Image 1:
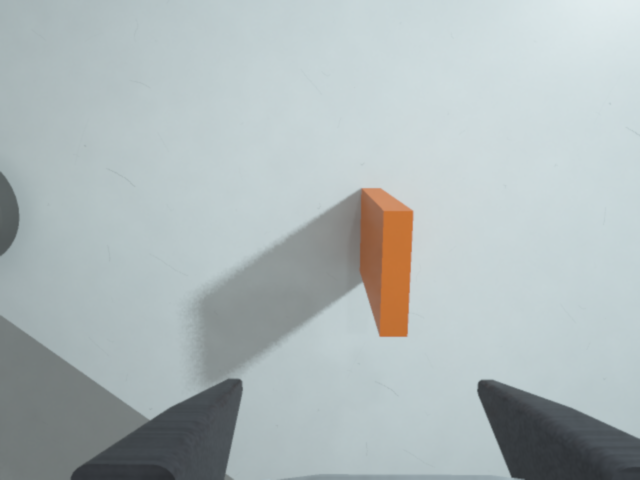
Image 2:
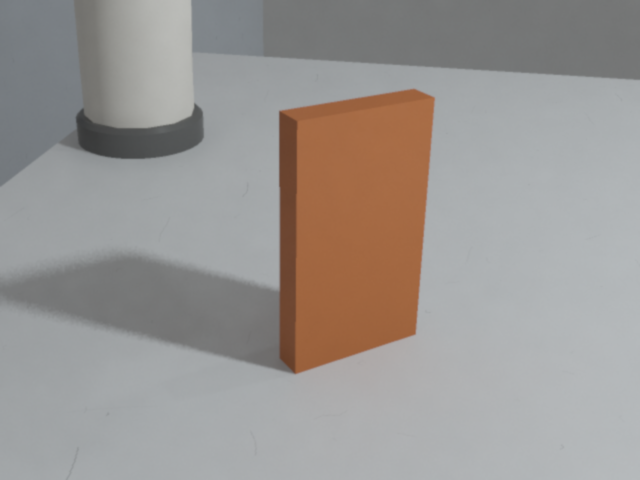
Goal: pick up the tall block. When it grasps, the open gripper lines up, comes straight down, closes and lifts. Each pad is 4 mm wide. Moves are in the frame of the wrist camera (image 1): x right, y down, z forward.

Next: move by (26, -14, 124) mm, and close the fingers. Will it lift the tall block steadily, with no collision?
Yes.
